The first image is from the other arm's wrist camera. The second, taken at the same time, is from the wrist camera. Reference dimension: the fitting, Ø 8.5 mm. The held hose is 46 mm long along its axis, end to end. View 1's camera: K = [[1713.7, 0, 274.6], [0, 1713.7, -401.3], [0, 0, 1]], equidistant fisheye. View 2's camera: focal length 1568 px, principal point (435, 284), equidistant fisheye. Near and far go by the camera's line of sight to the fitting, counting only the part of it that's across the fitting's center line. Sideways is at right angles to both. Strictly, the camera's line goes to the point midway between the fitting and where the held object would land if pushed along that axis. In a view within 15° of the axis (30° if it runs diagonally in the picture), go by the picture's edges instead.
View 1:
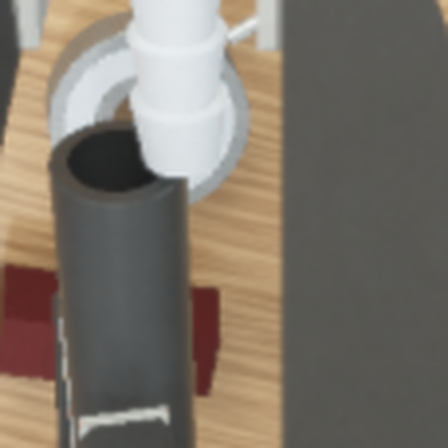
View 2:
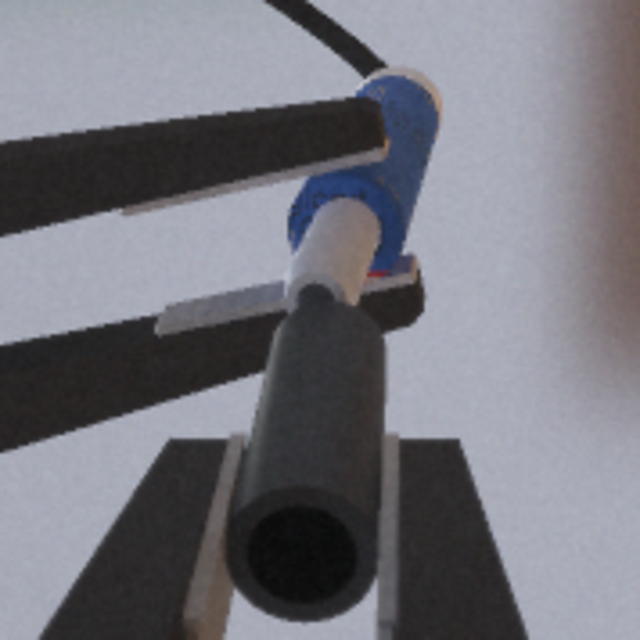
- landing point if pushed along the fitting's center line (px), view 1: (116, 154)
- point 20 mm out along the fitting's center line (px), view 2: (286, 370)
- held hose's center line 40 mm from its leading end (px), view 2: (306, 522)
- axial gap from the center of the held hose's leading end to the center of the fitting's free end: 1 mm
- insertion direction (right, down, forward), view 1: [-0.01, -0.96, -0.29]
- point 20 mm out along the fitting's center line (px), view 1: (189, 324)
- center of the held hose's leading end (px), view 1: (117, 160)
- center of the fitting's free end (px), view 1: (182, 155)
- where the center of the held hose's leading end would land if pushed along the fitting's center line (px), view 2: (329, 352)
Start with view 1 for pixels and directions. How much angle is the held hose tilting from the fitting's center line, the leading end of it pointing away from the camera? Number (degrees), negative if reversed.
-4.6
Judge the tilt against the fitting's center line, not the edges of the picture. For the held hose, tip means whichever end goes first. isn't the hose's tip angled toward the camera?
yes
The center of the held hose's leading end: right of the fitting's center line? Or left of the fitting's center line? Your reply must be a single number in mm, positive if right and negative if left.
-6
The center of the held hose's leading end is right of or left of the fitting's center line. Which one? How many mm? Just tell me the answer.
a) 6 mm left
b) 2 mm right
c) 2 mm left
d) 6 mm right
a
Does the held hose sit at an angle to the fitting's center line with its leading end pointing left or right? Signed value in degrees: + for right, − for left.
+0.4
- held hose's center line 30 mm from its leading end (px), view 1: (131, 385)
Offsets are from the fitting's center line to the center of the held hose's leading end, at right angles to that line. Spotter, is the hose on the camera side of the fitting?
No
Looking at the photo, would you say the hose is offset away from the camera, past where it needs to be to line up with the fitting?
Yes
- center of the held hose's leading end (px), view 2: (329, 354)
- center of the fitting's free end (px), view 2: (315, 302)
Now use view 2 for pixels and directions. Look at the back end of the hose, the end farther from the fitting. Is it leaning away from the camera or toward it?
Toward it
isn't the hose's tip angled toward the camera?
no
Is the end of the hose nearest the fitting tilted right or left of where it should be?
left
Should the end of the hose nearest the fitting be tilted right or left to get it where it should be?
right
